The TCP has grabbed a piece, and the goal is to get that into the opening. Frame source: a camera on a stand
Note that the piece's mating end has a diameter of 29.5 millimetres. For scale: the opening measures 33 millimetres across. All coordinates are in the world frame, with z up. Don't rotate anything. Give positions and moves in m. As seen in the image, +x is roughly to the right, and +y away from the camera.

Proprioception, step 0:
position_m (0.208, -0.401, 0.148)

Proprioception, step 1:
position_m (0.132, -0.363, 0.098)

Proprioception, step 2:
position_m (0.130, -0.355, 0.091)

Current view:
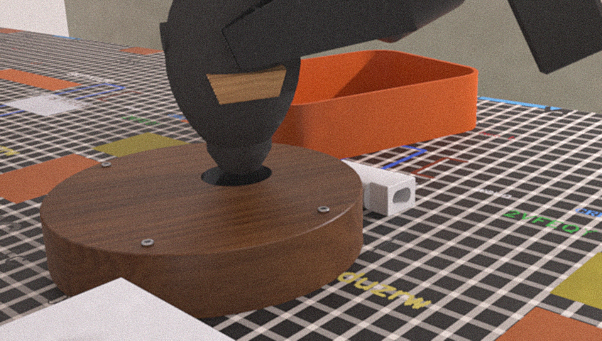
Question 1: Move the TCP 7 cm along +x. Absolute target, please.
(0.200, -0.355, 0.091)
